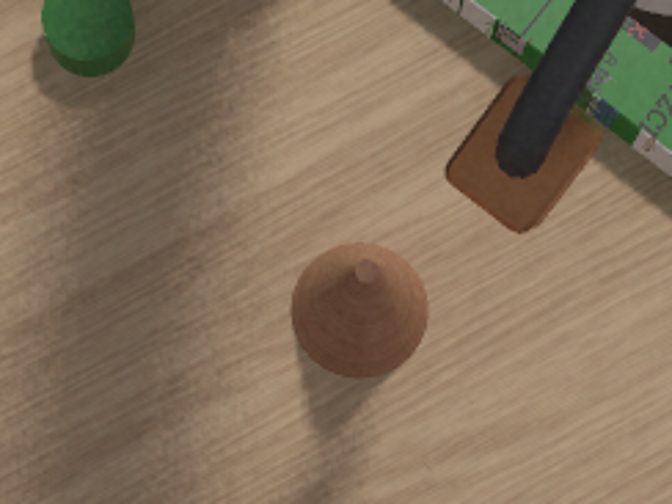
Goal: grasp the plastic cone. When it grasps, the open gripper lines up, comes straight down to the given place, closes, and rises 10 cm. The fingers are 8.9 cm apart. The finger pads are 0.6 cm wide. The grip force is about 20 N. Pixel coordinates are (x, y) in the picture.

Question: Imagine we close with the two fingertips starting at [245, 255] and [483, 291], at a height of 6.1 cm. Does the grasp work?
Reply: Yes.
